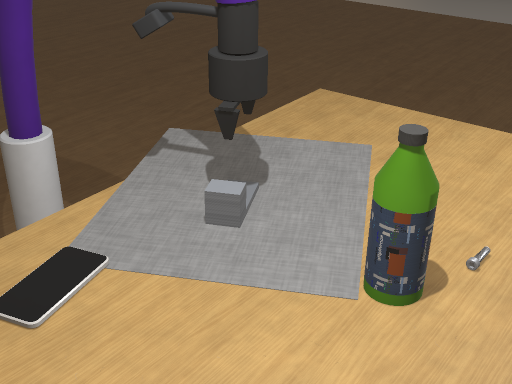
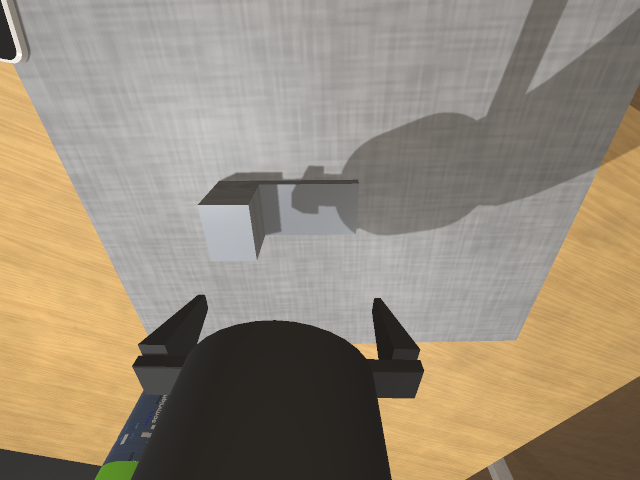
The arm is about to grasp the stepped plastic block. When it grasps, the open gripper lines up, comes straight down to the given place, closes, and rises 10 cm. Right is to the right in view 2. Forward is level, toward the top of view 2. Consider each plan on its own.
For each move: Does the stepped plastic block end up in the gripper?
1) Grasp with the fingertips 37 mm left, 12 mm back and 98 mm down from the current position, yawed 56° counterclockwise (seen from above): No
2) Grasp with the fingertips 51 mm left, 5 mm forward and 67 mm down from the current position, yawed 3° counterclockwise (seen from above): No
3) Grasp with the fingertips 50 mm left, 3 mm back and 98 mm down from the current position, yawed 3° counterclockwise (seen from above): Yes
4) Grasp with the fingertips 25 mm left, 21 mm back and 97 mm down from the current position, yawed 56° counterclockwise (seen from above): No
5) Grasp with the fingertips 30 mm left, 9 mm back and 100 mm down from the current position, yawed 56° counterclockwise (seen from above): No
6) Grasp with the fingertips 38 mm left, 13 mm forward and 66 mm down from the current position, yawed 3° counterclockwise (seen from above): No
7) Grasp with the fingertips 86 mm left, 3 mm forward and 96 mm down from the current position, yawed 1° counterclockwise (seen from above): No
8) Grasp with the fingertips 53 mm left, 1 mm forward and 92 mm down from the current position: Yes
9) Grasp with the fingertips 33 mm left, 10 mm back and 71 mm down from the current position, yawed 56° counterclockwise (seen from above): No
